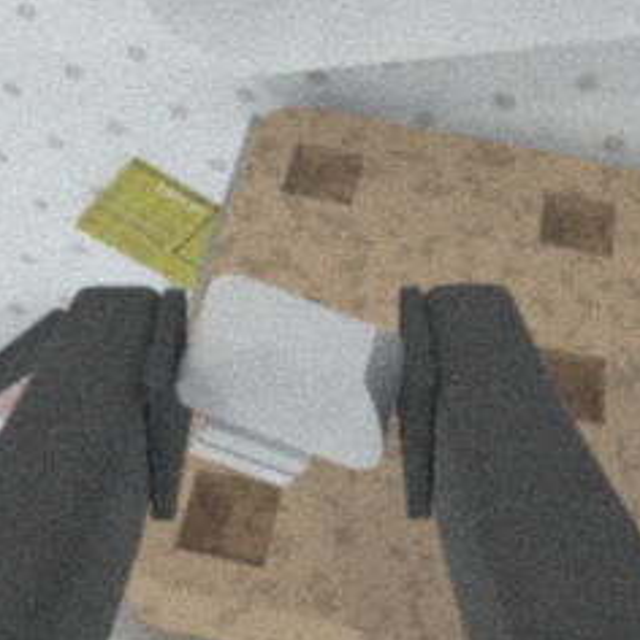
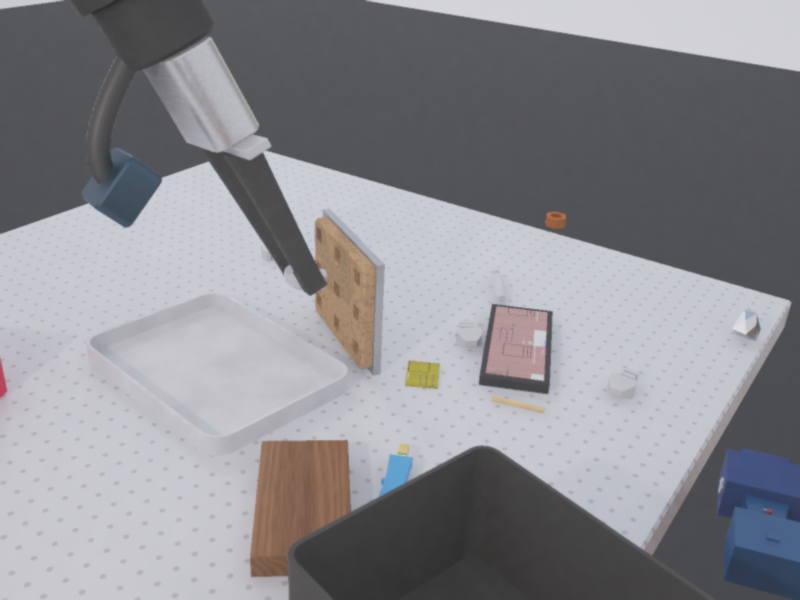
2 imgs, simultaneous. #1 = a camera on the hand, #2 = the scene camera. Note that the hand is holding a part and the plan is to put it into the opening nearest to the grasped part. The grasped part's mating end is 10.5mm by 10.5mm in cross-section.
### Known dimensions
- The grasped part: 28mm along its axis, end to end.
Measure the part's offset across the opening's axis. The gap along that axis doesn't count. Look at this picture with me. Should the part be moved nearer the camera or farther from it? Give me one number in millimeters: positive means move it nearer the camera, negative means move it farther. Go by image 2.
+1.5 mm

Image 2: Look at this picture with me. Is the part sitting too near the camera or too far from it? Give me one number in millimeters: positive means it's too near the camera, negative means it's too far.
-1.5 mm

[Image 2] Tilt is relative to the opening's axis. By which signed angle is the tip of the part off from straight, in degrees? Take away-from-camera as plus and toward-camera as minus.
-7°

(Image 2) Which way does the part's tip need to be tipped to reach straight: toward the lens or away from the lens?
Away from the lens, by 7°.

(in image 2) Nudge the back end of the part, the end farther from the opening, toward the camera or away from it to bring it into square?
Toward the camera

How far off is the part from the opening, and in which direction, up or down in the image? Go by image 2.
1.8 mm up

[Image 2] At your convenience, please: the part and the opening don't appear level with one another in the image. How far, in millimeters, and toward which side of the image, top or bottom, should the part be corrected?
Toward the bottom, 1.8 mm

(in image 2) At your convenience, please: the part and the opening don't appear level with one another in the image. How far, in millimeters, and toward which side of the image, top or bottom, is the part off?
Toward the top, 1.8 mm

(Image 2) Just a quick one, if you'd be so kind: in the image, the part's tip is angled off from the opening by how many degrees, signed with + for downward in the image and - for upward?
+17°

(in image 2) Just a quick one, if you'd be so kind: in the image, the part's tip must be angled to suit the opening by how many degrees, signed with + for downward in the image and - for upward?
-17°

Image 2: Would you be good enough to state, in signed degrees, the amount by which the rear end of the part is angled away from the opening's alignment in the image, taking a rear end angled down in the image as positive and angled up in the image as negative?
-17°
